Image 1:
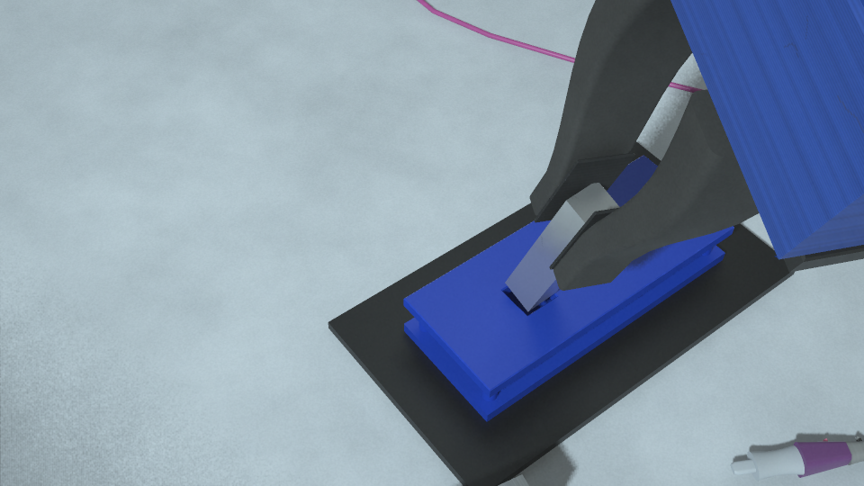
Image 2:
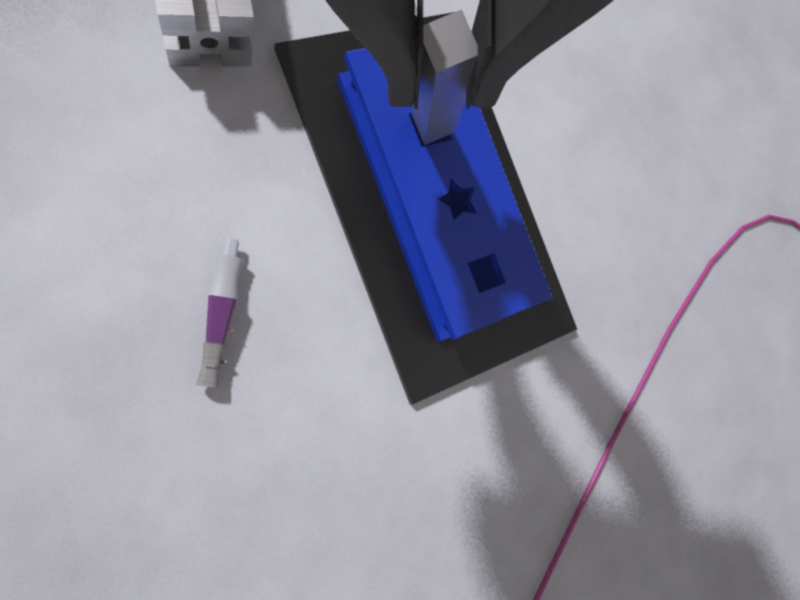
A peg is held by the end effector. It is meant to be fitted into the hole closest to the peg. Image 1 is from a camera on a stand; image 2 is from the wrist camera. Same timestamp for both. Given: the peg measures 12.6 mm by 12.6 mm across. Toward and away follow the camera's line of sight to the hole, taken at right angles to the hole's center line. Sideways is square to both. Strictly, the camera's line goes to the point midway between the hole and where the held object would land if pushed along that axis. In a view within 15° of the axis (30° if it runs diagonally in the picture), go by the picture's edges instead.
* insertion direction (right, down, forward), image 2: [-0.30, 0.13, 0.95]
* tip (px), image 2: (433, 123)

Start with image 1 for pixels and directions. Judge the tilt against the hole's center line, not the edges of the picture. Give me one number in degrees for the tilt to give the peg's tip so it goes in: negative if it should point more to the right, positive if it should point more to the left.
-14°

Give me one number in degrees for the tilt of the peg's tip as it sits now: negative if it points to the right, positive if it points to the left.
+14°

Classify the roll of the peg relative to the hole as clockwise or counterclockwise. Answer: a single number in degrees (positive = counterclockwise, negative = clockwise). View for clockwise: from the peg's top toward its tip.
2

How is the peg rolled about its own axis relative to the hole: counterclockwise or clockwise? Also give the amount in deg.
counterclockwise, 2 deg

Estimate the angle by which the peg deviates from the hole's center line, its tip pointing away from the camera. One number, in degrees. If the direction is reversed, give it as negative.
13
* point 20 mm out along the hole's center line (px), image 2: (451, 101)
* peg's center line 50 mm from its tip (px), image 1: (581, 224)
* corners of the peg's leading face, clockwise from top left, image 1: (504, 282), (532, 264), (555, 293), (528, 311)
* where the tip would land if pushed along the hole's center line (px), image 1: (529, 293)

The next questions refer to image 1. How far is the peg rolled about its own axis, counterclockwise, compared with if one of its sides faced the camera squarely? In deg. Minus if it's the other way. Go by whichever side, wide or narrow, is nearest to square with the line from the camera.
-14
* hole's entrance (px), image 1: (529, 293)
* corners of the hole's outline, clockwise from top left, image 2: (409, 114), (439, 107), (451, 138), (422, 146)
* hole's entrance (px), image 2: (430, 126)
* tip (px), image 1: (530, 287)
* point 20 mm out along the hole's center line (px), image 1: (534, 255)
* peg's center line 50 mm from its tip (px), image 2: (445, 61)

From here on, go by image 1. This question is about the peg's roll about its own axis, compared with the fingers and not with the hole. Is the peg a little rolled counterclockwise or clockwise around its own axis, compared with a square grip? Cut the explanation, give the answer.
counterclockwise
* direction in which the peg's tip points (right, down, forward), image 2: [0.00, 0.00, 1.00]
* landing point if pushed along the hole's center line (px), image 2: (430, 126)
